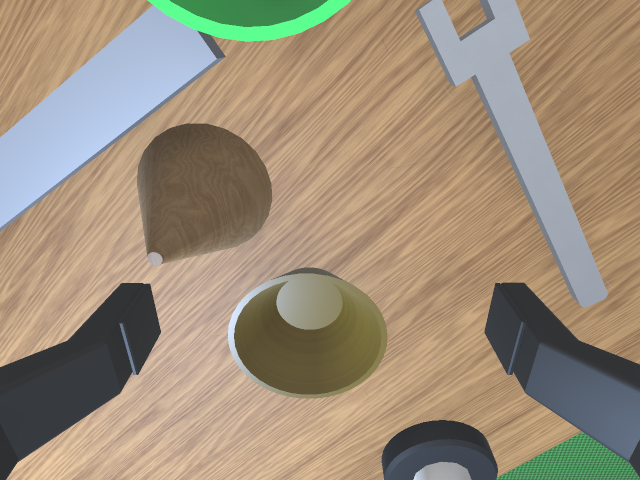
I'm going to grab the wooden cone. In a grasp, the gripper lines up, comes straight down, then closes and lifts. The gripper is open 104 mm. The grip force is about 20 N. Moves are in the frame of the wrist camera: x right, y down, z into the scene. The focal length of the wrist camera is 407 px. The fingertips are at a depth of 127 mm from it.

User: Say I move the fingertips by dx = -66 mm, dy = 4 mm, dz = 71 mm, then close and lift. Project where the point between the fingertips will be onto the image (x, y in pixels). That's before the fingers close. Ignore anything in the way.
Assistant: [185, 291]

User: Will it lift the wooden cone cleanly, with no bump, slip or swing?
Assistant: No

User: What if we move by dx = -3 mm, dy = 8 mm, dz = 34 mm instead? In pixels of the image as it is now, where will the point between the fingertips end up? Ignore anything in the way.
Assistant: [314, 314]

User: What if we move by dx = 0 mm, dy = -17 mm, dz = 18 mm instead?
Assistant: [322, 252]
